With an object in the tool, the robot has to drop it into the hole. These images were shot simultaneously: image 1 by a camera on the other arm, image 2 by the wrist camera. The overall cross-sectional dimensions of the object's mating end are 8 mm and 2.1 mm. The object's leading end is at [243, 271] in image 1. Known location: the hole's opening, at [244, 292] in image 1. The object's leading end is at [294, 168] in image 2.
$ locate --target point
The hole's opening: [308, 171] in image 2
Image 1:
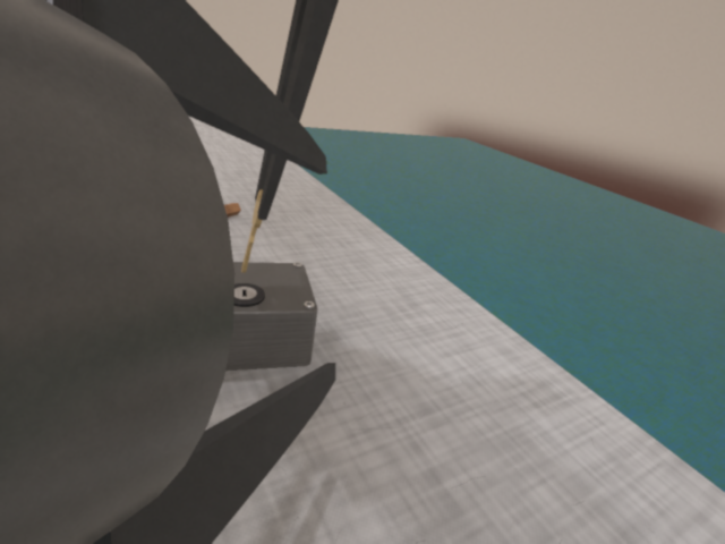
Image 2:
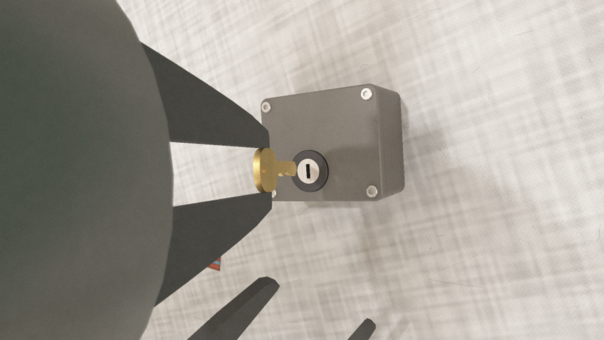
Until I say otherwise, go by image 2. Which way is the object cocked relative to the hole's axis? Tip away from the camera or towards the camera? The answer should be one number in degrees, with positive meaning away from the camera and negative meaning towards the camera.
11

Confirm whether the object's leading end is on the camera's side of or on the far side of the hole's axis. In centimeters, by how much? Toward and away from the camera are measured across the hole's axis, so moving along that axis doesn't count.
far side, 0.1 cm
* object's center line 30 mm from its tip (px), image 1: [255, 224]
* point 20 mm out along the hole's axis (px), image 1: [245, 263]
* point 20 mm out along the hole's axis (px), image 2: [290, 173]
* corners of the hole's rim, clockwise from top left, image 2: [305, 164], [309, 163], [310, 178], [306, 178]
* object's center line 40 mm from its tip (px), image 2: [265, 170]
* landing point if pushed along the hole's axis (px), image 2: [306, 167]
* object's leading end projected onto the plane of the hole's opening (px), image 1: [242, 291]

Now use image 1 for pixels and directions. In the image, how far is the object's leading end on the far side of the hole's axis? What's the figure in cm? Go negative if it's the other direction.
0.2
